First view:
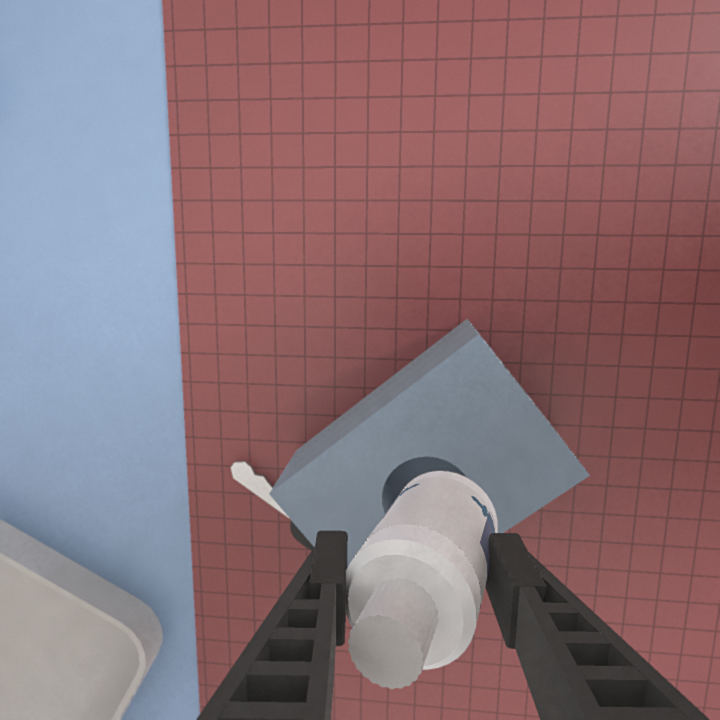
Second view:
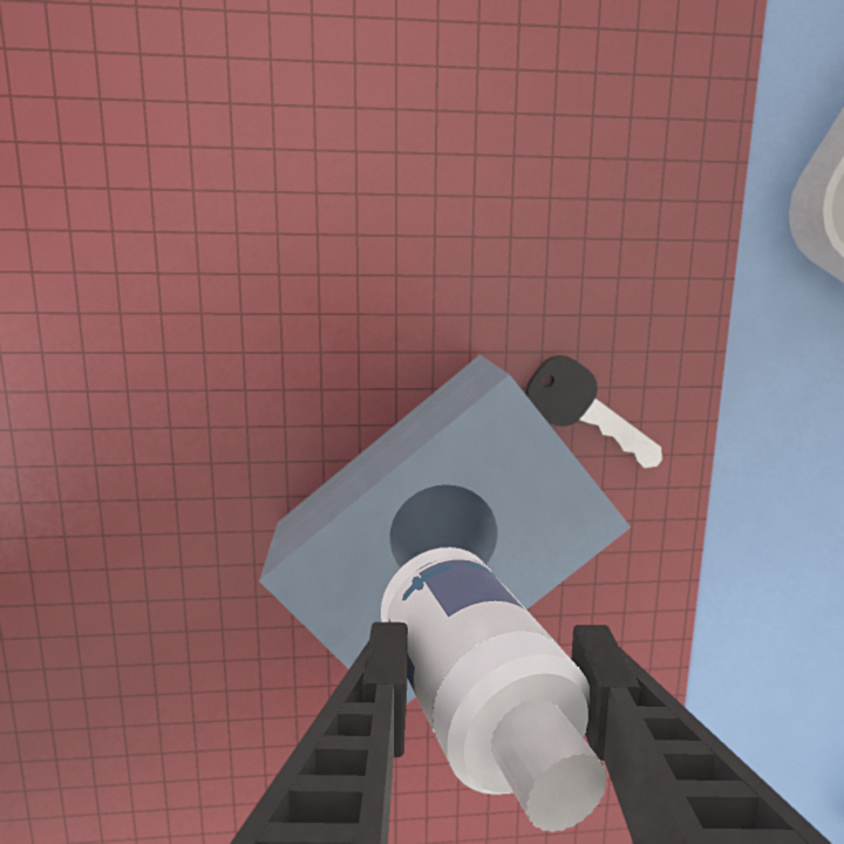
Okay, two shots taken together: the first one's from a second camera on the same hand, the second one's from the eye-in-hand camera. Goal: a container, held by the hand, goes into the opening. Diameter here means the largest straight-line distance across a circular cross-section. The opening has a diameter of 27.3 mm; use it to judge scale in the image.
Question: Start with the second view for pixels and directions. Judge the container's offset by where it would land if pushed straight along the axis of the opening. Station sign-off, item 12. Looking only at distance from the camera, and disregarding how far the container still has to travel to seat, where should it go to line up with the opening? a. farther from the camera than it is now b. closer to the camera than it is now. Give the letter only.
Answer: b

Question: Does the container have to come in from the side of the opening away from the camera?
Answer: Yes

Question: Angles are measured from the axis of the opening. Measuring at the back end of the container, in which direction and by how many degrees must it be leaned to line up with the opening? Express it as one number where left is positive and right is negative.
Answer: +12.1°

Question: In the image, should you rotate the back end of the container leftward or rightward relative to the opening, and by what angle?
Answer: Leftward, 12.1°

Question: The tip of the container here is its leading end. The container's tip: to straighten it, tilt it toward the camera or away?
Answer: Away, by 5.8°.

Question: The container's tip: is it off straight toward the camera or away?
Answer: Toward, by 5.8°.

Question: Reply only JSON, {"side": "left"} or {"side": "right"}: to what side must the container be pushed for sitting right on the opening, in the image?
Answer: {"side": "right"}
